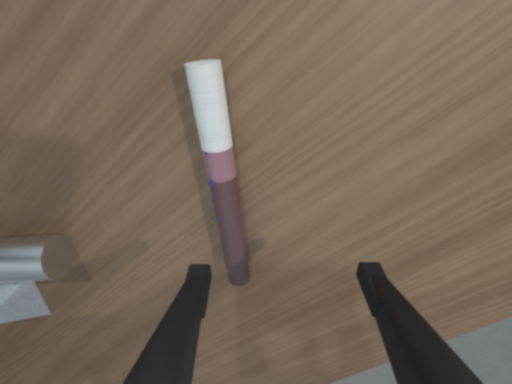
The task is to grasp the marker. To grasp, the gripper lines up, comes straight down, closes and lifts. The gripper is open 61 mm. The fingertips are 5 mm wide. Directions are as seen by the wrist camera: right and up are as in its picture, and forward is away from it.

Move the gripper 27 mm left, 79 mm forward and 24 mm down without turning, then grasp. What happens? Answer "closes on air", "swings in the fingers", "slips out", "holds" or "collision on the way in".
holds

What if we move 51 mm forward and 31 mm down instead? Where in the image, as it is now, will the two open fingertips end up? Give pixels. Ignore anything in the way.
(225, 297) and (325, 296)

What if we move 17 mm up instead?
(211, 229) and (356, 227)

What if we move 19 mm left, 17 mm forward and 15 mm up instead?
(177, 230) and (303, 228)

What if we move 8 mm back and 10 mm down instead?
(208, 301) and (364, 299)
